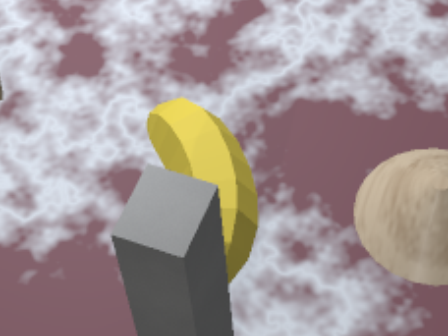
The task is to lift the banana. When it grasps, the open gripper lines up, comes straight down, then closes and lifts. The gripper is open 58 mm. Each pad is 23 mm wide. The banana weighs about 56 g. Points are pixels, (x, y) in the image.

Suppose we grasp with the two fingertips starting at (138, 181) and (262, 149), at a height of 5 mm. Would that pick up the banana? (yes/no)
yes
